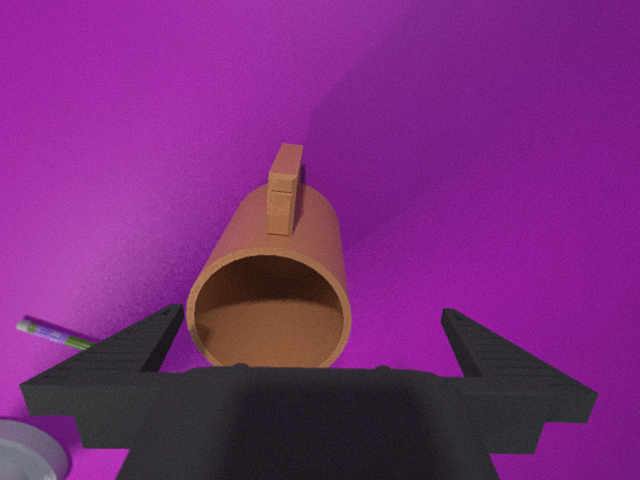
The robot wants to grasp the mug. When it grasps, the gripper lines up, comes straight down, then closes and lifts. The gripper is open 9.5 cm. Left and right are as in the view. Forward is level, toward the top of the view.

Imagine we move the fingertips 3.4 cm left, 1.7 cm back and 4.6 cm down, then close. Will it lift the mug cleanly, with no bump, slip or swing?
No

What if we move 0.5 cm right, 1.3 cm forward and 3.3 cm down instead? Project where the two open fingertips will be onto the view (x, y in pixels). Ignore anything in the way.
(216, 241) and (435, 245)

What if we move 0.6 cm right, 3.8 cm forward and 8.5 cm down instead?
(235, 158) and (416, 162)
